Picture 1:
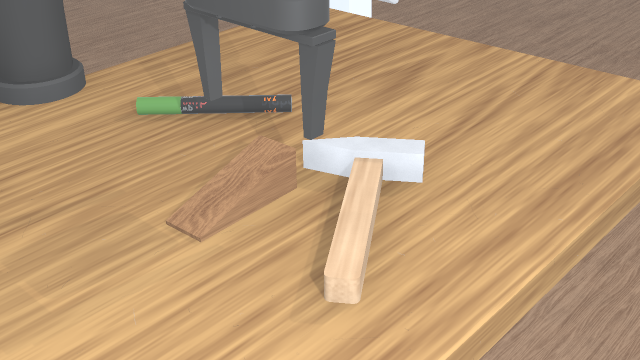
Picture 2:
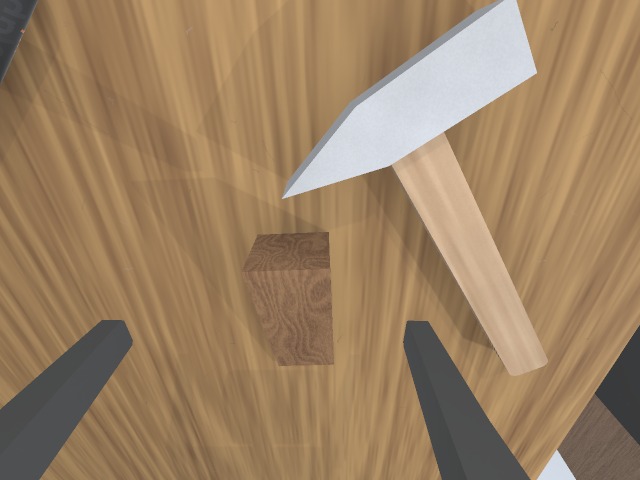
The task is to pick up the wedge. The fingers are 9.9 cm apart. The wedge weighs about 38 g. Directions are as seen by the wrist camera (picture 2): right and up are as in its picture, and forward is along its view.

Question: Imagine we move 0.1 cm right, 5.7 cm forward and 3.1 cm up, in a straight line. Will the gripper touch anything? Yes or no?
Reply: Yes
